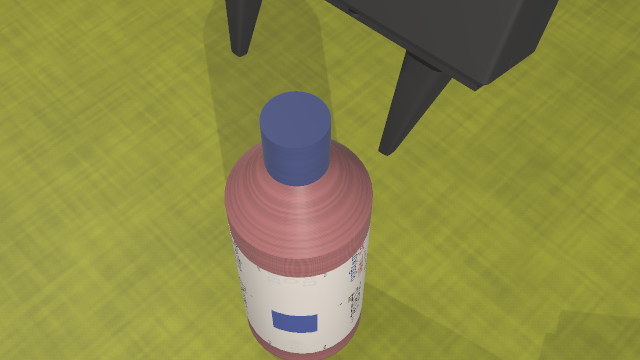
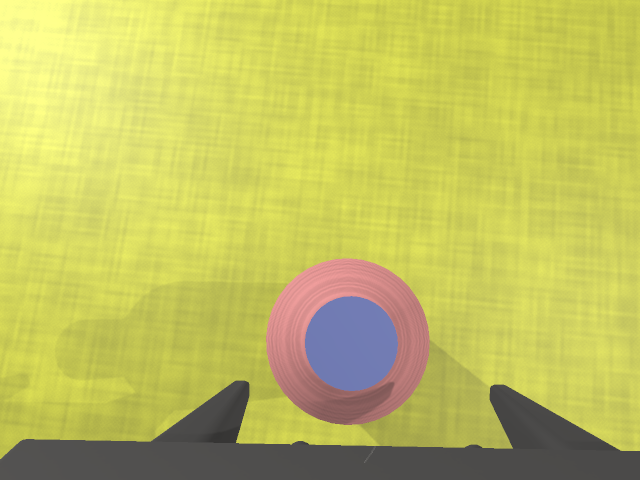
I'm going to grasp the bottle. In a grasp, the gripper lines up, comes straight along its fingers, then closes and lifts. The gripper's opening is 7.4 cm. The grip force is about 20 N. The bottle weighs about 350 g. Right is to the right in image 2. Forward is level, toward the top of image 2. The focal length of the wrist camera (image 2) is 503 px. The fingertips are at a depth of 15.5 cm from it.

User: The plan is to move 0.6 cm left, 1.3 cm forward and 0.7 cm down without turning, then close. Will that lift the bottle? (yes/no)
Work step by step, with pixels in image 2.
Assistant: Open fingertips: [236, 346] and [463, 349]
Their height above the table: 16.7 cm
Way in: clear.
The fingers overlap it by 1.5 cm from their tips.
Width at the pads: 2.7 cm
Once gripped, the pads press on it about 5° from head-on.
Weight: about 350 g
Center of mass: [345, 337]
The pads can hold that.
Answer: yes

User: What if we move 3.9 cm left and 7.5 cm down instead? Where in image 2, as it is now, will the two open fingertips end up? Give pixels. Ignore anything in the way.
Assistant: [192, 369] and [353, 372]

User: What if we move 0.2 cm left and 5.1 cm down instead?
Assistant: [266, 374] and [447, 377]

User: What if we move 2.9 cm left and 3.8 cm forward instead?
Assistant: [163, 267] and [391, 269]

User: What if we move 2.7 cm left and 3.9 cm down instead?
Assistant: [197, 377] and [387, 380]

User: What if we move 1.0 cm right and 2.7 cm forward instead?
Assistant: [281, 302] and [515, 305]

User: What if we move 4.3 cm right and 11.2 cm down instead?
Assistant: [367, 364] and [508, 366]

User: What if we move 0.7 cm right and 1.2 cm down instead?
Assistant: [275, 385] and [500, 388]

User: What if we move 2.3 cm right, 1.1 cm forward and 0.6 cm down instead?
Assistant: [323, 352] and [553, 355]
